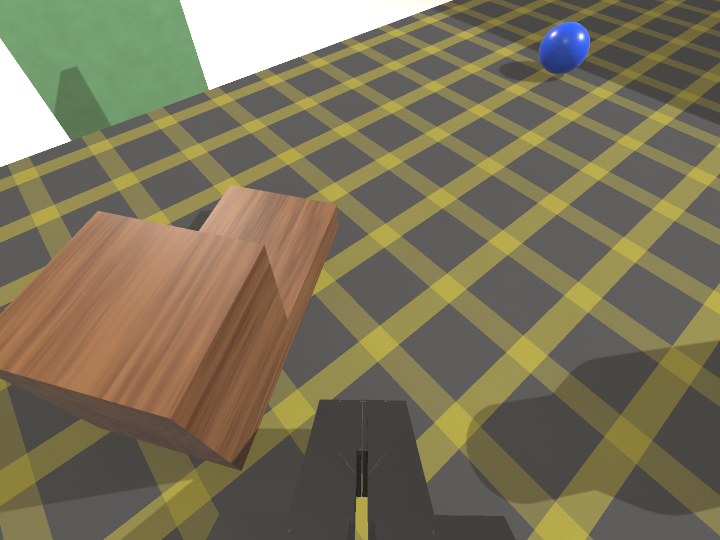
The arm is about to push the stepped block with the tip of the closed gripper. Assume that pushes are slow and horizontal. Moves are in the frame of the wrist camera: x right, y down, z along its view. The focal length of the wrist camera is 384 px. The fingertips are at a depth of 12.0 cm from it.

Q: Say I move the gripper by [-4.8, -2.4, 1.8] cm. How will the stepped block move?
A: It slides along with almost no turn.
